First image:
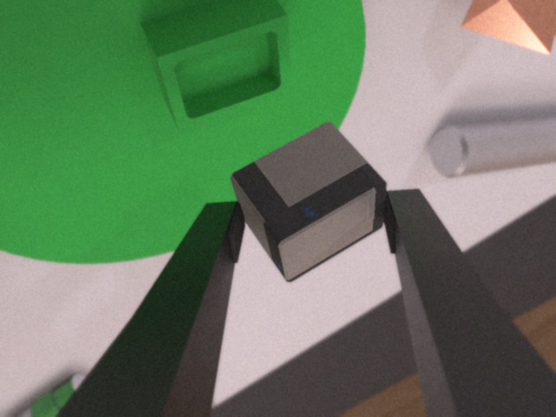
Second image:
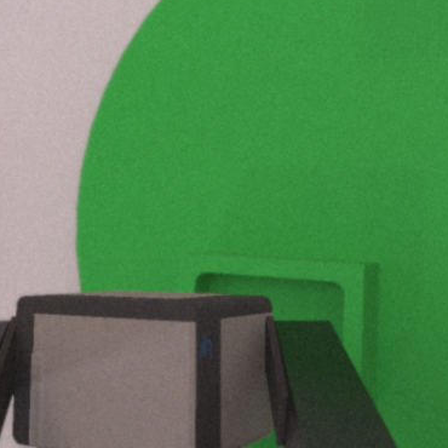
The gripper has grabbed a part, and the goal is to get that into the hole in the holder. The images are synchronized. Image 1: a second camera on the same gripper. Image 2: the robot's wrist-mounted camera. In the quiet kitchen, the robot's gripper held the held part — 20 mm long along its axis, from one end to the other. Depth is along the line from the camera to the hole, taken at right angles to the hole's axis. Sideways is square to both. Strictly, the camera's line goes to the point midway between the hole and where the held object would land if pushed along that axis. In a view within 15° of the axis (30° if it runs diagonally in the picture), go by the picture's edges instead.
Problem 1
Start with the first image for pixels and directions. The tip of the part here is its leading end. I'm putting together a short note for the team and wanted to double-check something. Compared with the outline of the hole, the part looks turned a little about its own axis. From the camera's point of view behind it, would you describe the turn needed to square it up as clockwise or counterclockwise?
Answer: Clockwise
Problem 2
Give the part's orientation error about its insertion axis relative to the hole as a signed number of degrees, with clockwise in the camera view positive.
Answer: -3°
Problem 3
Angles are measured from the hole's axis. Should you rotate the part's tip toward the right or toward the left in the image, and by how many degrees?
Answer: Toward the right, 7°
